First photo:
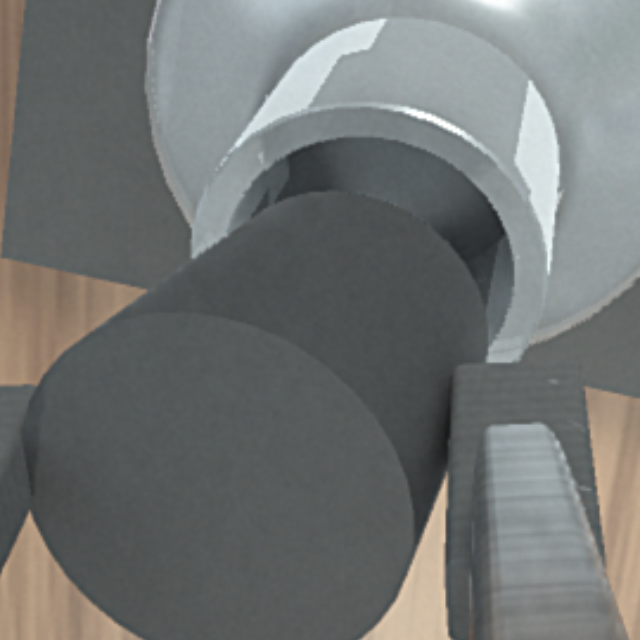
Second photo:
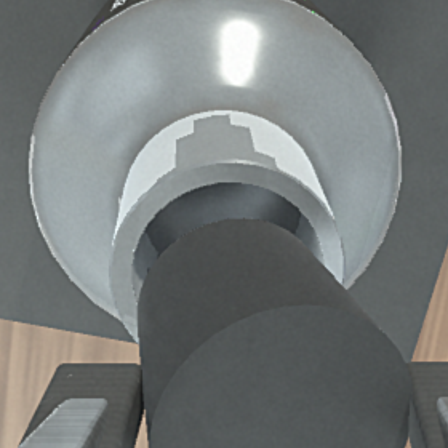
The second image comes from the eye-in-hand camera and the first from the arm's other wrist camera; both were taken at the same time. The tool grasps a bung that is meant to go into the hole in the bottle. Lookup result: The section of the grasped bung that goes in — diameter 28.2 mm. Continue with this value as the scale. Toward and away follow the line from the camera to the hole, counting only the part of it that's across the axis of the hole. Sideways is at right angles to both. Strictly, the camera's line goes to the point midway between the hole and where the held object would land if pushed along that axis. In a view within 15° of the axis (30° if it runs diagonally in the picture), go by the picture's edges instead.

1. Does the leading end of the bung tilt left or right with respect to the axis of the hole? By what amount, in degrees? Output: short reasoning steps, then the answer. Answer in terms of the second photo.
Leading end at (232, 306)
20 mm back along its center line: (267, 386)
If it were straight, that would be at (239, 383)
The difference has a component of 27.5 px right
At about 8.56 px/mm, that's 27.5 / 8.56 = 3.2 mm
Its tail end leans asin(3.2 / 20) = 9° that way, so its leading end points left
Final answer: 9° left

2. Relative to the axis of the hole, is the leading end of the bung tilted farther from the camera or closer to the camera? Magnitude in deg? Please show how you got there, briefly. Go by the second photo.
Leading end at (232, 306)
20 mm back along its center line: (267, 386)
If it were straight, that would be at (239, 383)
The difference has a component of 7.5 px farther from the camera
At about 7.61 px/mm, that's 7.5 / 7.61 = 1.0 mm
Its tail end leans asin(1.0 / 20) = 3° that way, so its leading end points closer to the camera
Final answer: 3° closer
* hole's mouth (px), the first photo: (369, 271)
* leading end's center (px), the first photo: (349, 324)
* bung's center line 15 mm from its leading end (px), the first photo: (286, 406)
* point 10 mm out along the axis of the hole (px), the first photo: (351, 320)
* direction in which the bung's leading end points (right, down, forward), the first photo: [0.16, -0.33, 0.93]
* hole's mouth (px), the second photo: (228, 273)
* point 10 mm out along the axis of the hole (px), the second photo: (231, 303)
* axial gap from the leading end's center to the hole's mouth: 10.9 mm
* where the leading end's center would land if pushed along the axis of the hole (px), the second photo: (228, 273)
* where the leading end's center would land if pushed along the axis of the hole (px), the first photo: (369, 271)
